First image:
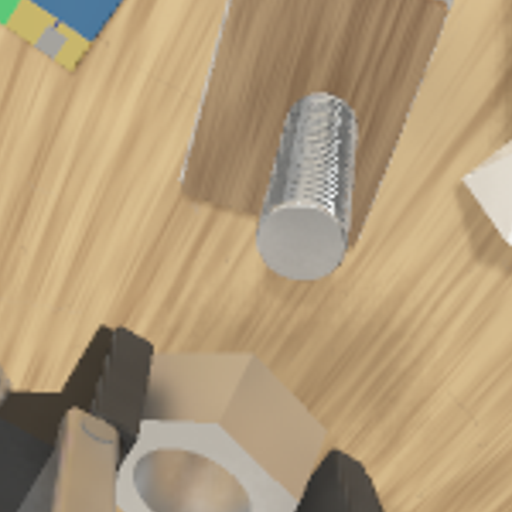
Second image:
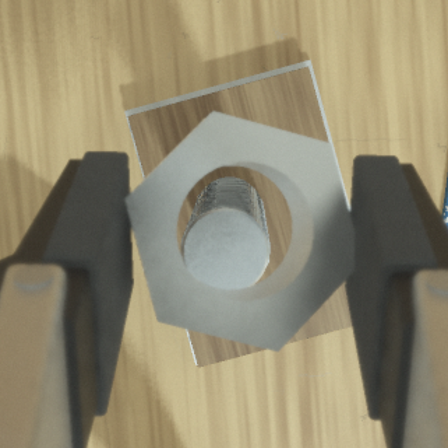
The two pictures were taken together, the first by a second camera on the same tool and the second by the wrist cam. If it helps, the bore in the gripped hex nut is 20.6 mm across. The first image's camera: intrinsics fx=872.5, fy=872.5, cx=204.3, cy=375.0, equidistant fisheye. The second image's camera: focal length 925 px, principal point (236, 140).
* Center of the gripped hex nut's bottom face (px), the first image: (226, 425)
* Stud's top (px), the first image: (301, 244)
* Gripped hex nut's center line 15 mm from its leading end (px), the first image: (195, 486)
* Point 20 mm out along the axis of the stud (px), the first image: (291, 296)
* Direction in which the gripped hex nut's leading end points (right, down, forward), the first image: [0.35, -0.63, 0.70]
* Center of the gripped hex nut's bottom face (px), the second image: (231, 227)
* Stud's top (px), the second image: (225, 252)
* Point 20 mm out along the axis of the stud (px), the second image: (223, 271)
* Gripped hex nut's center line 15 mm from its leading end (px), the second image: (243, 230)
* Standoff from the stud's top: 46 mm
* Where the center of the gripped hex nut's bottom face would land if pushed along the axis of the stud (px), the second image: (234, 193)
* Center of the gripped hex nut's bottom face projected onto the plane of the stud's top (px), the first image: (261, 281)
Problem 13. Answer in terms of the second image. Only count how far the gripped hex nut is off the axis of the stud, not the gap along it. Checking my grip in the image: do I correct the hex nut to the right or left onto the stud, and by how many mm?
Left, 2 mm
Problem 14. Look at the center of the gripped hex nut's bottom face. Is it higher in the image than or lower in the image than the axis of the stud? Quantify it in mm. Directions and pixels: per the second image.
Higher, 13 mm
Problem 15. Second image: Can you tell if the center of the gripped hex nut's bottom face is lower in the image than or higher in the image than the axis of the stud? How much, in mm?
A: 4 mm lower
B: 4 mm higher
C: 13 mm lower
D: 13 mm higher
D
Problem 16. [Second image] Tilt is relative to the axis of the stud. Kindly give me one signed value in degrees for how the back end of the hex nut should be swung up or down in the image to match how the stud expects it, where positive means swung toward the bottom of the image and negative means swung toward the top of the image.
+7°
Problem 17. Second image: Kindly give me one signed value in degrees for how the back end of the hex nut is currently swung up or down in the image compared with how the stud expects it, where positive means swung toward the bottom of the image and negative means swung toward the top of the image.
-7°
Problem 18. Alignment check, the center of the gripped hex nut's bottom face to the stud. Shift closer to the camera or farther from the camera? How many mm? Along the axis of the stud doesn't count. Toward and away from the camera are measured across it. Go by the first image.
Closer, 11 mm
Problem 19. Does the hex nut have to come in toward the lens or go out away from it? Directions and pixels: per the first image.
in
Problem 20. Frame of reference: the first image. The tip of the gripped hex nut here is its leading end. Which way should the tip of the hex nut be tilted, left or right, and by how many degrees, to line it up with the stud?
Left, 10 degrees
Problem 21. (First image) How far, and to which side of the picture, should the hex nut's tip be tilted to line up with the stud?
10° to the left
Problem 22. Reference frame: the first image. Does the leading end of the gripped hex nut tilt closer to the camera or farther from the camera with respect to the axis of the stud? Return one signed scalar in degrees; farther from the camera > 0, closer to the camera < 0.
-4
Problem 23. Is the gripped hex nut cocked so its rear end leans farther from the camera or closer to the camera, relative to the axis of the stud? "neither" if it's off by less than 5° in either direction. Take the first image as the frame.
neither
